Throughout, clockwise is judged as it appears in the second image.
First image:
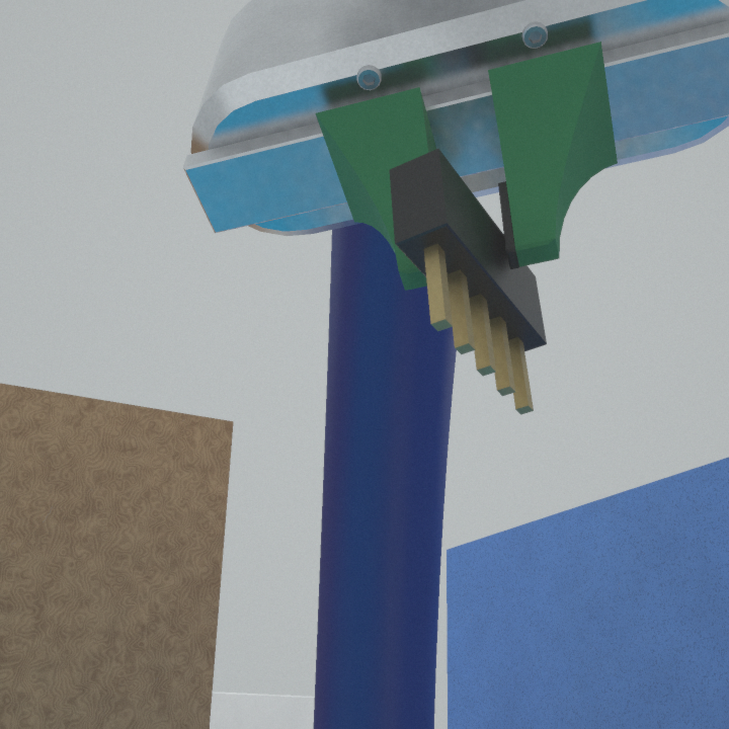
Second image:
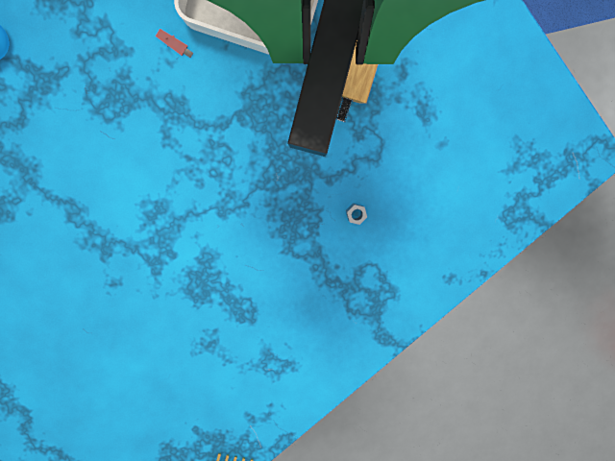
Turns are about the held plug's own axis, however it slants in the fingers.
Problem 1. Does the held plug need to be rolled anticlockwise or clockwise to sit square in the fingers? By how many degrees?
Anticlockwise, 14.1°

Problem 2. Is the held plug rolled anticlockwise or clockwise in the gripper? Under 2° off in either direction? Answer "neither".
Clockwise

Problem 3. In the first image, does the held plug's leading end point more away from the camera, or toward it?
Toward
